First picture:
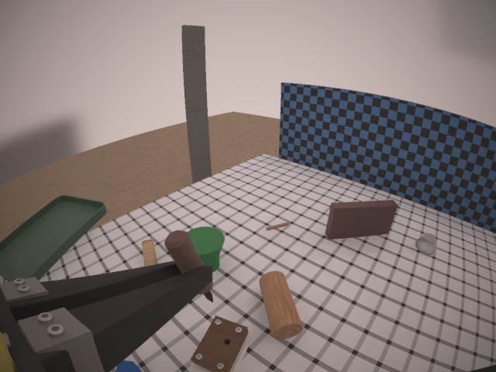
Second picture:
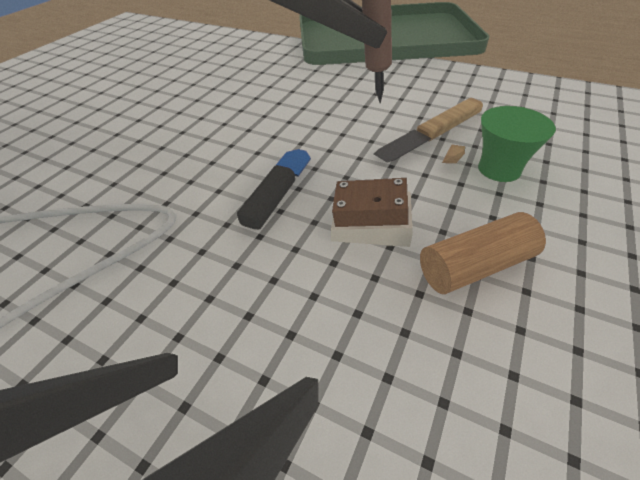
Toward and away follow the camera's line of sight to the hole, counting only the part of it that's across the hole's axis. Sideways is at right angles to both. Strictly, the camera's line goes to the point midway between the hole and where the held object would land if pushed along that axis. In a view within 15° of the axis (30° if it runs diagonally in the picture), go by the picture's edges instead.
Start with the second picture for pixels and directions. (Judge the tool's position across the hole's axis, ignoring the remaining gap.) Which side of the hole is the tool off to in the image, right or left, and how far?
Right, 5 mm
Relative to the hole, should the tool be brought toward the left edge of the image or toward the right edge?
It should be brought toward the left edge.
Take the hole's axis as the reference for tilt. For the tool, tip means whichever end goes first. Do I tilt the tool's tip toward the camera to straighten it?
No.
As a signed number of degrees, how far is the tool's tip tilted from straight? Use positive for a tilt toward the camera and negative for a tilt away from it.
+11°
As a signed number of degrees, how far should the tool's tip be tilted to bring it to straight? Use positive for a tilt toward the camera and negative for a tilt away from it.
-11°
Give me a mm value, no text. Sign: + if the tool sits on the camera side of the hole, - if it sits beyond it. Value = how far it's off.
-3
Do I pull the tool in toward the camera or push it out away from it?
Pull it in toward the camera, 3 mm.
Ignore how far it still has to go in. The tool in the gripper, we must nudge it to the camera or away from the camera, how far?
To the camera, 3 mm.
